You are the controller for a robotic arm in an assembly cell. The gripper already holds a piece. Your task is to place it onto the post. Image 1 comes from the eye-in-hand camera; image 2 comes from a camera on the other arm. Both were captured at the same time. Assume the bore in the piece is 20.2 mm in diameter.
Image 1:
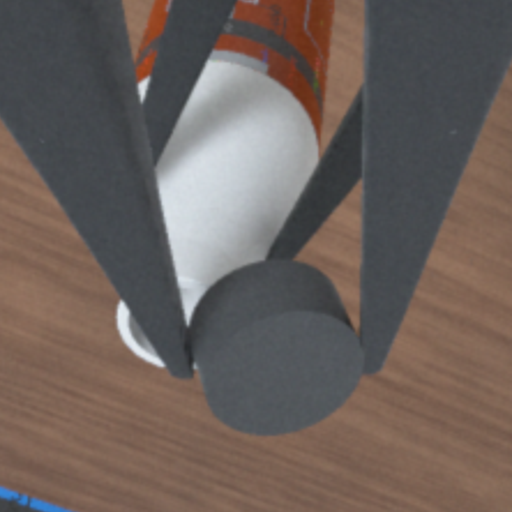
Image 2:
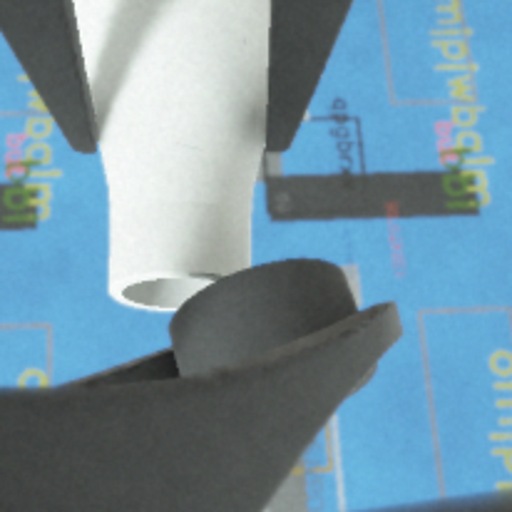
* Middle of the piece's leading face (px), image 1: [265, 320]
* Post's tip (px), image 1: [178, 326]
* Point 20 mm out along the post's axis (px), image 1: [158, 420]
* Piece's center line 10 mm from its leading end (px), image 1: [281, 365]
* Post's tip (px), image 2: [179, 293]
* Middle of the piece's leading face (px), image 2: [256, 303]
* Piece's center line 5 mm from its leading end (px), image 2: [269, 340]
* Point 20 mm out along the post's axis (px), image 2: [177, 451]
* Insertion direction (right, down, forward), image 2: [-0.01, -0.90, 0.44]
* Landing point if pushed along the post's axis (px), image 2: [256, 271]
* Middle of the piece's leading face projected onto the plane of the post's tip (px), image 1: [267, 303]
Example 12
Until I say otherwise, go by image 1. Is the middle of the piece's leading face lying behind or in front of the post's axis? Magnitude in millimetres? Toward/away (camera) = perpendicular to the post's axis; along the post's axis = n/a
7.5 mm in front
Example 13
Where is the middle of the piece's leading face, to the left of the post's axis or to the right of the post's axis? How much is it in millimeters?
12.5 mm right
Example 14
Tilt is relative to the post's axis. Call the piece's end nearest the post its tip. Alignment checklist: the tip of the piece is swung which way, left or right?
left
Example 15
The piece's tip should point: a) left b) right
b
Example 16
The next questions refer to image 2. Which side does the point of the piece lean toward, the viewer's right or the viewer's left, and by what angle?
The viewer's left, 16°
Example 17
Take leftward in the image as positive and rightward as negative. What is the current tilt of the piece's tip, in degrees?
16°
